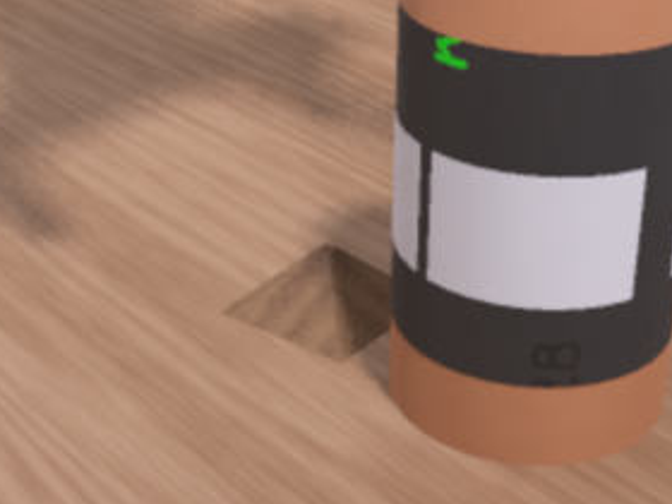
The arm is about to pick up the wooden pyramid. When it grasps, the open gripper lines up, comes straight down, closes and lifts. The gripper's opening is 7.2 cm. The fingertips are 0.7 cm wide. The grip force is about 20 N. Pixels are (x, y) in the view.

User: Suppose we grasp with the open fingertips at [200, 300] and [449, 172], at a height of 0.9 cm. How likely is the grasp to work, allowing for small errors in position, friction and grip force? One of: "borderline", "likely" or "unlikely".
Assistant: unlikely
